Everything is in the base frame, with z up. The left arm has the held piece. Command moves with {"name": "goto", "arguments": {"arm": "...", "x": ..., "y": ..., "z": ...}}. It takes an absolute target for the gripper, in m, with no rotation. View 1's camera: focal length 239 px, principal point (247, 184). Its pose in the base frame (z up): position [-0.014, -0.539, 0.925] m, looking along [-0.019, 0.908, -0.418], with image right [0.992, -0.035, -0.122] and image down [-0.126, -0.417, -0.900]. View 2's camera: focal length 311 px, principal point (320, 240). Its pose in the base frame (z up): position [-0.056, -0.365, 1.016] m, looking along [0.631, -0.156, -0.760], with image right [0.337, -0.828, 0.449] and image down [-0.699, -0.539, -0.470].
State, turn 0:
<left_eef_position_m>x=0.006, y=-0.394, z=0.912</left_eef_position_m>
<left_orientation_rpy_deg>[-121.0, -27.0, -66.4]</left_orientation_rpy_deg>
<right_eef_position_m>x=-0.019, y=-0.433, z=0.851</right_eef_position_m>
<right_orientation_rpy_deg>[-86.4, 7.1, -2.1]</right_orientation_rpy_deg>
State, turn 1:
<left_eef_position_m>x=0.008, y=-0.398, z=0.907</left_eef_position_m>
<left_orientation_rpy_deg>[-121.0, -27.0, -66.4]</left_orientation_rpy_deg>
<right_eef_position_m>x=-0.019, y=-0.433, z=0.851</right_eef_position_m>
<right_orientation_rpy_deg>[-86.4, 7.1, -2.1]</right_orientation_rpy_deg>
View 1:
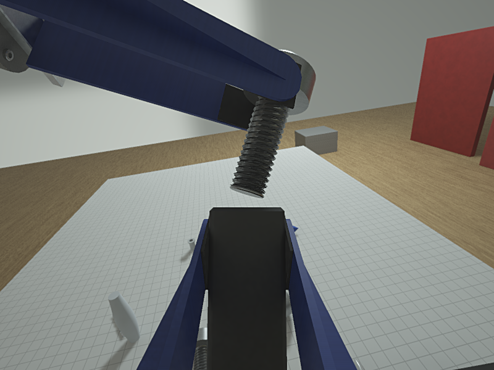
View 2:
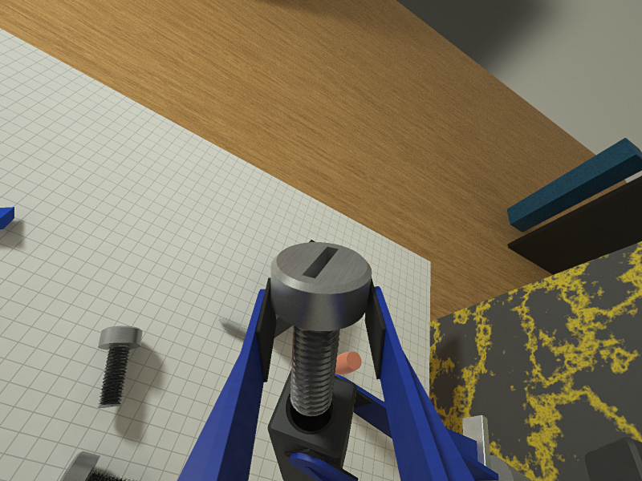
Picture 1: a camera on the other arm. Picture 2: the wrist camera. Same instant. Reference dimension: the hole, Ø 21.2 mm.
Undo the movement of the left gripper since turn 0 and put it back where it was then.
{"name": "goto", "arguments": {"arm": "left", "x": 0.006, "y": -0.394, "z": 0.912}}

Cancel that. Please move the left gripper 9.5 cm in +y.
{"name": "goto", "arguments": {"arm": "left", "x": 0.008, "y": -0.303, "z": 0.907}}
